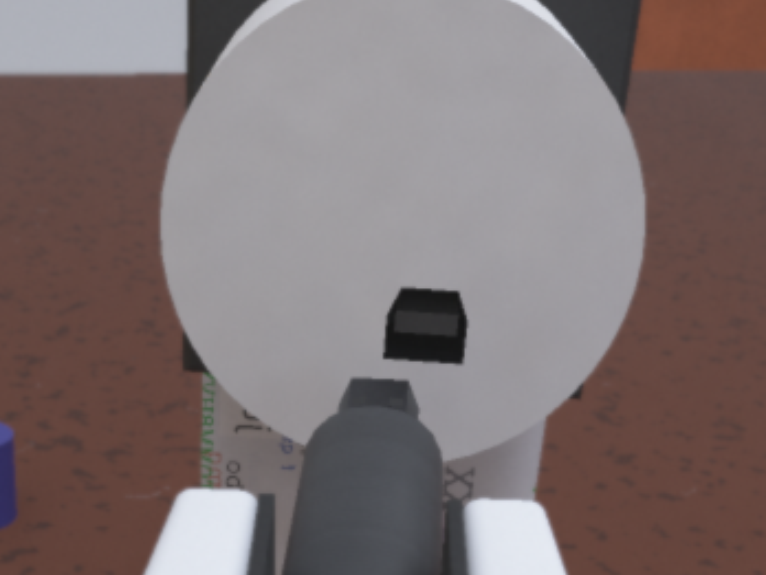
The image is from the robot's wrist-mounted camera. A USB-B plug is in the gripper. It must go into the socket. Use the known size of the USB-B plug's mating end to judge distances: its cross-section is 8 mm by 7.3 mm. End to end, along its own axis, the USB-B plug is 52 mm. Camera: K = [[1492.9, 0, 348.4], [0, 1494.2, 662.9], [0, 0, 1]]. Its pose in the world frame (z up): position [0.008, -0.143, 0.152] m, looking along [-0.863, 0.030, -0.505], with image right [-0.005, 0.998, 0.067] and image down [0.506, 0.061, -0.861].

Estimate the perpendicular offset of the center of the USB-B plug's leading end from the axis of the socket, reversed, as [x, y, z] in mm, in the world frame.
[0.1, 4.3, 6.9]
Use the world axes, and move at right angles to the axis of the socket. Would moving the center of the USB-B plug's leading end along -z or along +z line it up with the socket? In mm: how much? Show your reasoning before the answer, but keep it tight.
Move right ≈ 5.1 mm, along [0.01, 0.99, 0.12]
Move to the far side ≈ -6.3 mm, along [0.00, 0.12, -0.99]
z: 5.1 × 0.12 + -6.3 × -0.99 = 6.8 mm
So: 6.8 mm +z
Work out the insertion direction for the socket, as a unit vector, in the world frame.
[-1.00, 0.01, 0.00]
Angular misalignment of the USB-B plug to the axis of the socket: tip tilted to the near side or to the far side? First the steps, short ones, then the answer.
If it were straight, the USB-B plug would be seen about 21° from end-on
It's seen about 24° from end-on
Its back end leans 24 - 21 = 3° to the far side, so its tip points to the near side
So: Near side
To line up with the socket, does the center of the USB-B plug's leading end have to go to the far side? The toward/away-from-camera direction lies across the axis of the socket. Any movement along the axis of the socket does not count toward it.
No
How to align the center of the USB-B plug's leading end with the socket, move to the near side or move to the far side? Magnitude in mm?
6.3 mm to the near side
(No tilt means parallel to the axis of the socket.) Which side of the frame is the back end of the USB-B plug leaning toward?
Left
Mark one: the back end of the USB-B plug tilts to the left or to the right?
left
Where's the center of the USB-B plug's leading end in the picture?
(378, 412)
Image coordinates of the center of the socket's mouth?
(426, 325)
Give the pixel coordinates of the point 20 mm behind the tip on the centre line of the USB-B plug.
(369, 505)
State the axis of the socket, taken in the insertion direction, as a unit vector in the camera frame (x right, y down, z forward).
[0.02, -0.50, 0.86]
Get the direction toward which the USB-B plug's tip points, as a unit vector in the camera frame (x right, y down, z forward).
[0.06, -0.56, 0.83]
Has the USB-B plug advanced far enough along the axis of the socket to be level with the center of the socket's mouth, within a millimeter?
No
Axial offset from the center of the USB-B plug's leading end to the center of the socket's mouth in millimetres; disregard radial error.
7.0 mm
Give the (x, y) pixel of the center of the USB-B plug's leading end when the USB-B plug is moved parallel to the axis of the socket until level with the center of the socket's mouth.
(378, 387)
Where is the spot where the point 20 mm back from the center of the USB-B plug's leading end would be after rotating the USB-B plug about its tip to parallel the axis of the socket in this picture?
(378, 493)
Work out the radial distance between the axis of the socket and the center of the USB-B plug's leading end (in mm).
8.2
